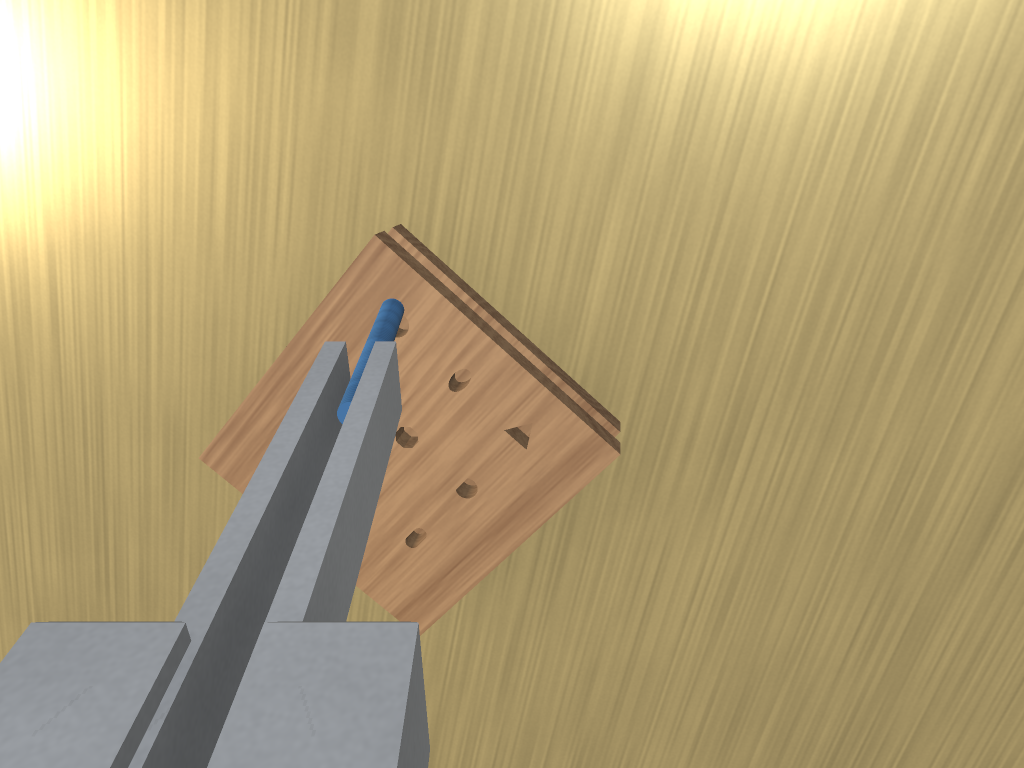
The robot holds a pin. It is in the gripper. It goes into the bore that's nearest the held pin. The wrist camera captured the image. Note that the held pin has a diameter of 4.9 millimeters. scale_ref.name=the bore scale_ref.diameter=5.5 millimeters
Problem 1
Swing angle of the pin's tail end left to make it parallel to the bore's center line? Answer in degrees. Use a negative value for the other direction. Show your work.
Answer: Tip at x=392, y=309
10 mm back along its center line: x=385, y=329
If it were straight, that would be at x=377, y=321
The difference has a component of 6.8 px right
At about 4.92 px/mm, that's 6.8 / 4.92 = 1.4 mm
Its tail end leans asin(1.4 / 10) = 8° that way, so its tip points left
Final answer: 8

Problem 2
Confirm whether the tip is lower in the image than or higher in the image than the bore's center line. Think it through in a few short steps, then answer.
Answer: Tip at x=392, y=309, bore at x=396, y=325
Gap along the axis ≈ 2.4 mm
Pushed straight in, it lands at x=396, y=306
Its miss has a component of 18.5 px up in the image
Scale that way ≈ 4.57 px/mm
Offset = 18.5 / 4.57 = 4.0 mm
Final answer: Higher

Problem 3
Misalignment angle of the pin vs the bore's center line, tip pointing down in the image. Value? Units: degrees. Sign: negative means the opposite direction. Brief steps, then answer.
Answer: Tip at x=392, y=309
10 mm back along its center line: x=385, y=329
If it were straight, that would be at x=377, y=321
The difference has a component of 8.1 px down in the image
At about 4.95 px/mm, that's 8.1 / 4.95 = 1.6 mm
Its tail end leans asin(1.6 / 10) = 9° that way, so its tip points up in the image
Final answer: -9

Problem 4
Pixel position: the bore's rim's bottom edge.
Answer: x=397, y=337

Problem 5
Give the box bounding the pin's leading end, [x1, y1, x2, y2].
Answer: [381, 298, 404, 319]

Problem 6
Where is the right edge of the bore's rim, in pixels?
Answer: x=409, y=325

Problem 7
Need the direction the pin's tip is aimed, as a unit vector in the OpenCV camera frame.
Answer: [0.00, -0.49, 0.87]

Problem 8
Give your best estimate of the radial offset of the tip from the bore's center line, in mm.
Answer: 4.0 mm
